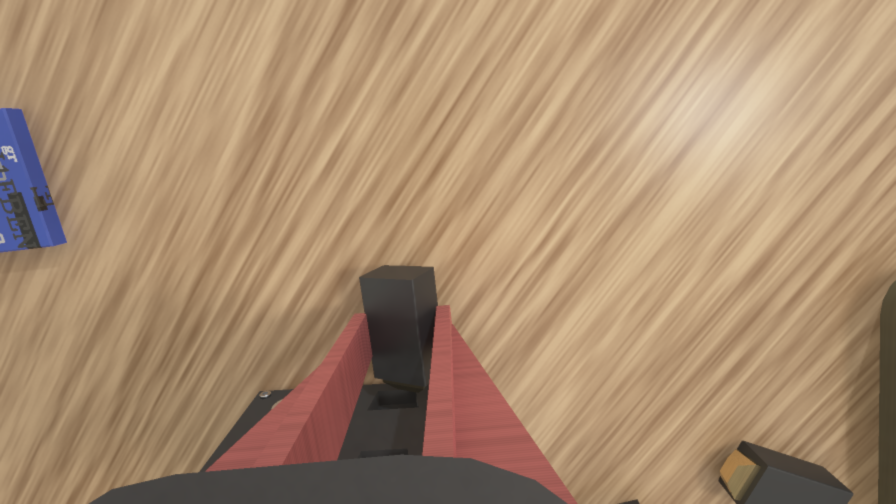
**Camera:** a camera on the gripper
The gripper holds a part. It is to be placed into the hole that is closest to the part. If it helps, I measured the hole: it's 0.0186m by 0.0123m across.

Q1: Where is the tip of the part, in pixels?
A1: [411, 387]

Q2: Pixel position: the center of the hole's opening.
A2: [394, 399]

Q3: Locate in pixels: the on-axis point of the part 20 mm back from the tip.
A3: [405, 336]

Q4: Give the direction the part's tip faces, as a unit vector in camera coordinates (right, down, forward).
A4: [0.10, 0.97, 0.23]

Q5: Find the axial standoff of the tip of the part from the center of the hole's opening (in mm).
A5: 4.6

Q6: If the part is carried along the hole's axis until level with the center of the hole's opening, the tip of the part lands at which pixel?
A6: [413, 398]

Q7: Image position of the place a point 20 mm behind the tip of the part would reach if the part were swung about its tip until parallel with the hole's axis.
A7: [406, 337]

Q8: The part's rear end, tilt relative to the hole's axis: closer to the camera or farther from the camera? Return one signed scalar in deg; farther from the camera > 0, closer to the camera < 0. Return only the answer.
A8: 1

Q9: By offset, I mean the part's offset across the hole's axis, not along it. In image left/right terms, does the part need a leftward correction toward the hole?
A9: Yes

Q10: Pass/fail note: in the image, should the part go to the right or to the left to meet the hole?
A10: To the left

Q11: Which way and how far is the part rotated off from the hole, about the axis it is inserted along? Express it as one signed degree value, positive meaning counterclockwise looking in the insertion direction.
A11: -26°

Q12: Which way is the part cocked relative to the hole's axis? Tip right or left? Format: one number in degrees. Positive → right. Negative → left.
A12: 2
